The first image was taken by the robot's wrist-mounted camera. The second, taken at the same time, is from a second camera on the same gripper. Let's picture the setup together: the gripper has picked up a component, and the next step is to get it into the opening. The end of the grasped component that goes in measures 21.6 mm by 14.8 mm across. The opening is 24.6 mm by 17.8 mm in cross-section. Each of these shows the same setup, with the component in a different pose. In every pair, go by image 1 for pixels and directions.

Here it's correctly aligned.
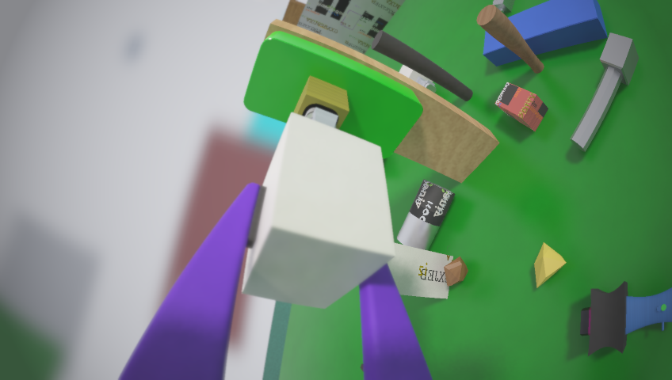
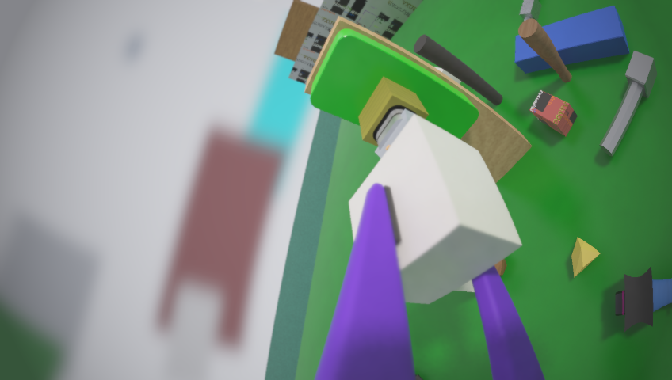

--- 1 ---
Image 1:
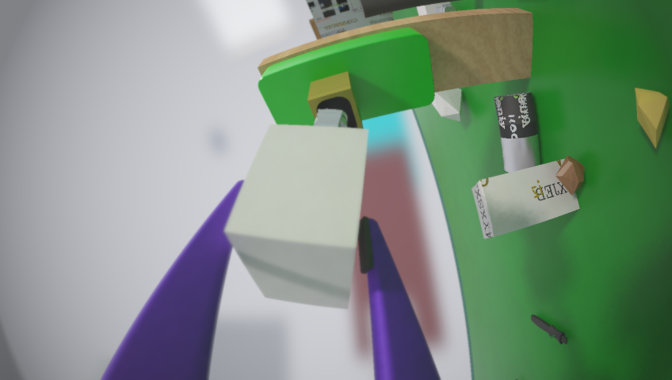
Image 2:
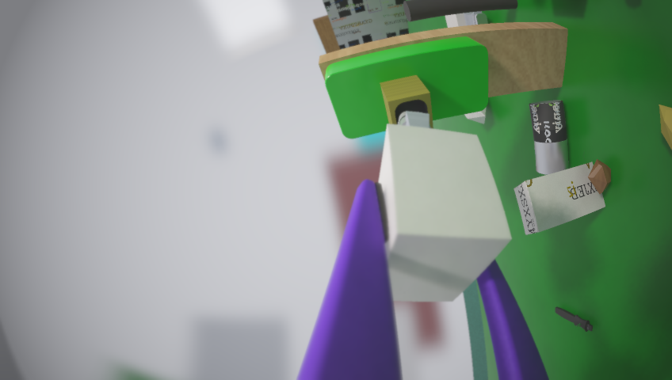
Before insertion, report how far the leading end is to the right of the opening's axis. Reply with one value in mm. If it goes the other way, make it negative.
-3
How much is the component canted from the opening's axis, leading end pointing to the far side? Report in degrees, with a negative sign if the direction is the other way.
0
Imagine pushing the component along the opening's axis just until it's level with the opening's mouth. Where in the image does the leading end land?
(332, 119)
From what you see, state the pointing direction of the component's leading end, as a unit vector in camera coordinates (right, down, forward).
[0.12, -0.72, 0.69]

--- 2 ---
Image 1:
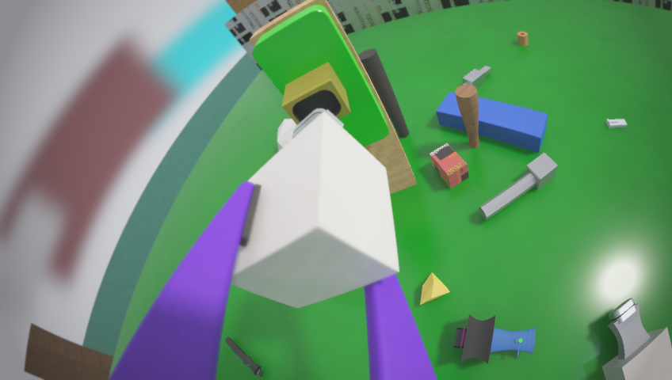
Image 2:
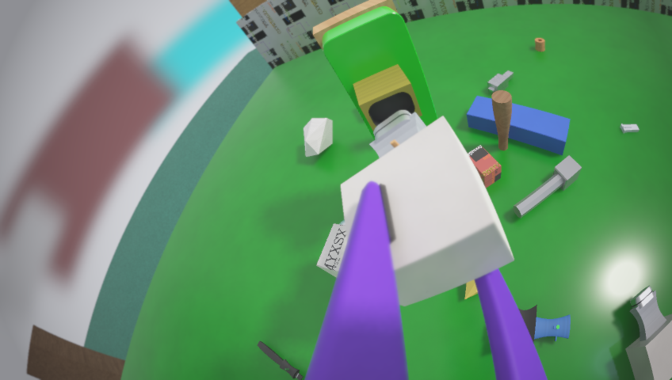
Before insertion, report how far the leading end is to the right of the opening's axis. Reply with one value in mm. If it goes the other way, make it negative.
-1
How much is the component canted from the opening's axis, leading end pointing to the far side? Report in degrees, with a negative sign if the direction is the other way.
+4
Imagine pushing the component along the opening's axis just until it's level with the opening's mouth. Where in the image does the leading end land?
(315, 113)
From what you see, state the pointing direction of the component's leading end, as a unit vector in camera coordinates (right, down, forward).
[-0.02, -0.71, 0.70]

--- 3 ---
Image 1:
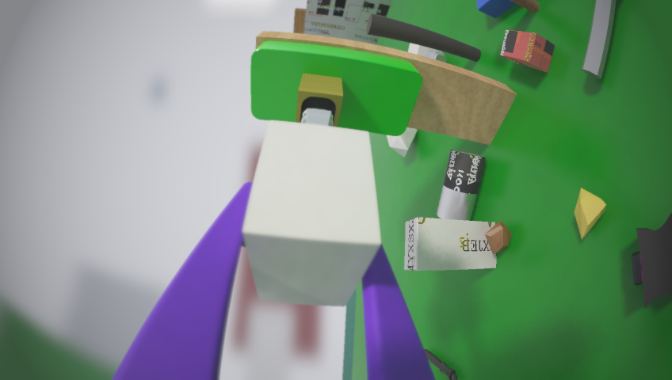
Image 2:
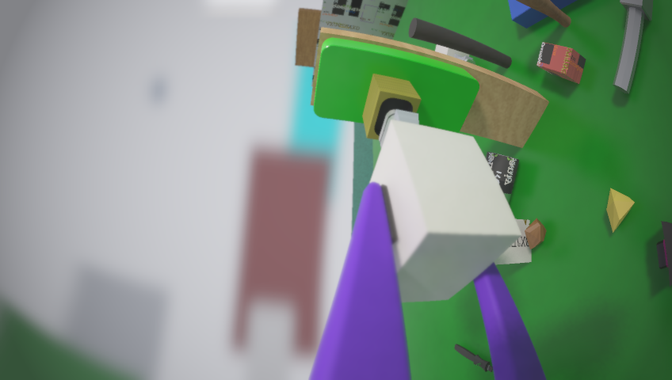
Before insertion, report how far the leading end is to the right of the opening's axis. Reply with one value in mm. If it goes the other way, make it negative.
0
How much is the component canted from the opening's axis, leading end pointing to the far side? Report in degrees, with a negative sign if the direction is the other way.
0
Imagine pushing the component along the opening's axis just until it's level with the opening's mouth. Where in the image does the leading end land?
(316, 119)
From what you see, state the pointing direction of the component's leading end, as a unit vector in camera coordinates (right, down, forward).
[-0.02, -0.71, 0.70]
